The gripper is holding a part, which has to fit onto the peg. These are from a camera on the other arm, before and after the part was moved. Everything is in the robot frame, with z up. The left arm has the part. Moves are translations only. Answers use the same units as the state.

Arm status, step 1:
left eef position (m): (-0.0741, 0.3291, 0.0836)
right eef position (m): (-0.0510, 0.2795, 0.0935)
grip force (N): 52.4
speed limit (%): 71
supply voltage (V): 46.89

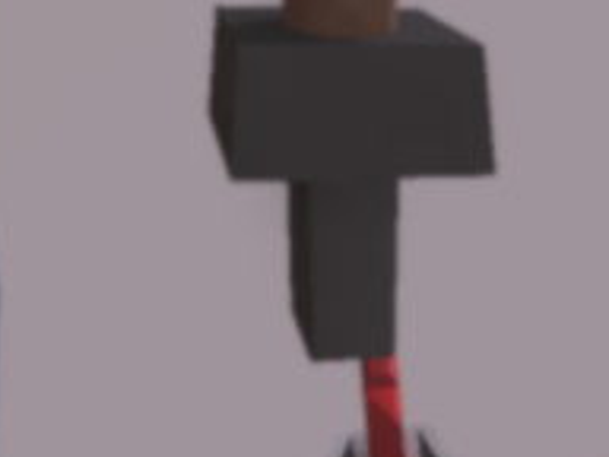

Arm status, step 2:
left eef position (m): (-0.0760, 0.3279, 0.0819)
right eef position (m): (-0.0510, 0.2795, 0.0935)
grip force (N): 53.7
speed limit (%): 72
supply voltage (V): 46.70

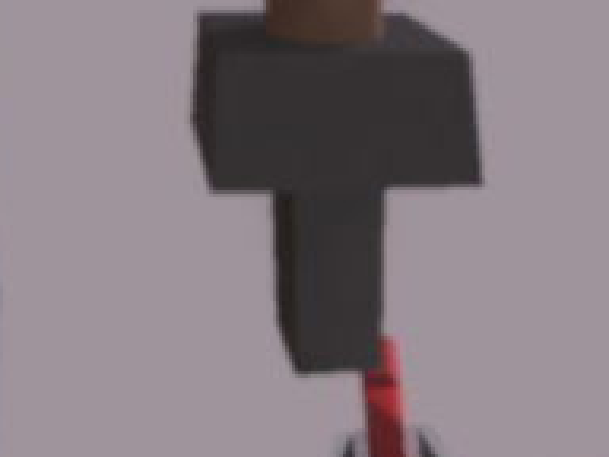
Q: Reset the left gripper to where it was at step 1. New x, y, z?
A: (-0.0741, 0.3291, 0.0836)
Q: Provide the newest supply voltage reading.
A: 46.70 V
